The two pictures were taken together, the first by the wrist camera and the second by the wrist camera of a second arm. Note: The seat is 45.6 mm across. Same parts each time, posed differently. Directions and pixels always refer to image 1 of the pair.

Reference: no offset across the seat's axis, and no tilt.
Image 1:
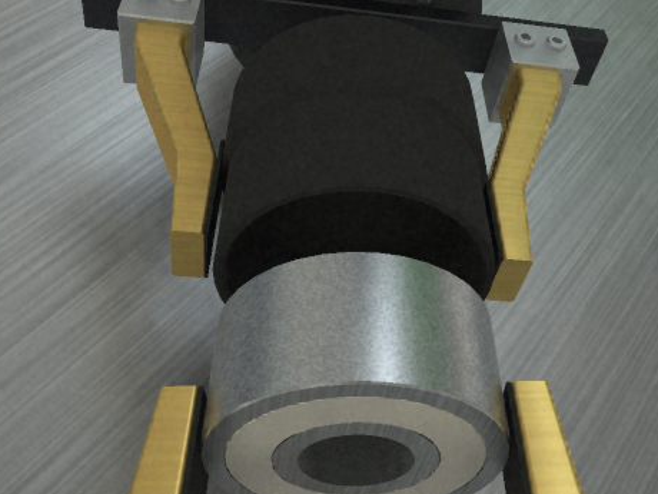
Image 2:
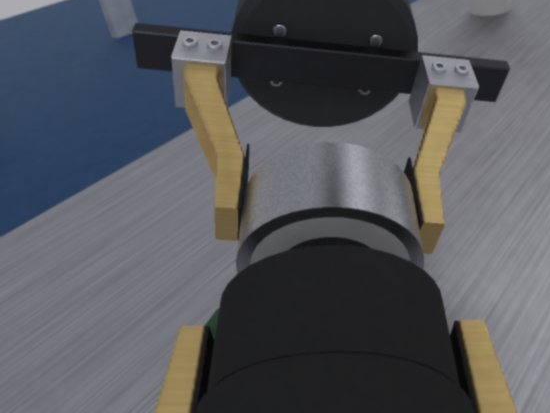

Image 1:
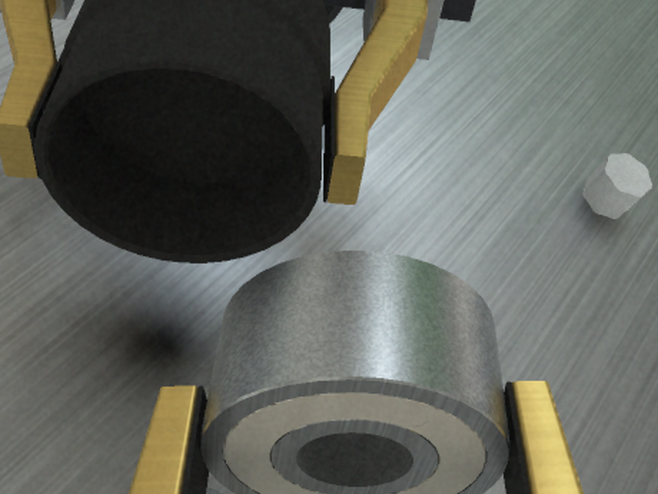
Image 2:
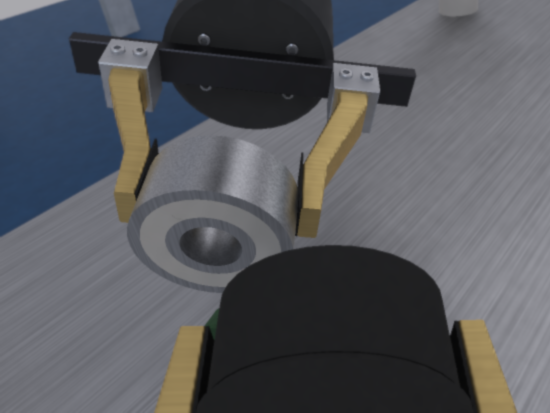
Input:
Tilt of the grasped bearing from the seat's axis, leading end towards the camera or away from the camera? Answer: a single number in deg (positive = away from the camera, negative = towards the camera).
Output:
-0.5
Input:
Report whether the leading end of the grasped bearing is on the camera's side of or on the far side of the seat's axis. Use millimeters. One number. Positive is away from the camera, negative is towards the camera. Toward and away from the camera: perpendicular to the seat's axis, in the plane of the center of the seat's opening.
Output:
9.5
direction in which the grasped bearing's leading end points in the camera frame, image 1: [0.02, -0.68, 0.73]
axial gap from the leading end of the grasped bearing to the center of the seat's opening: 25.8 mm
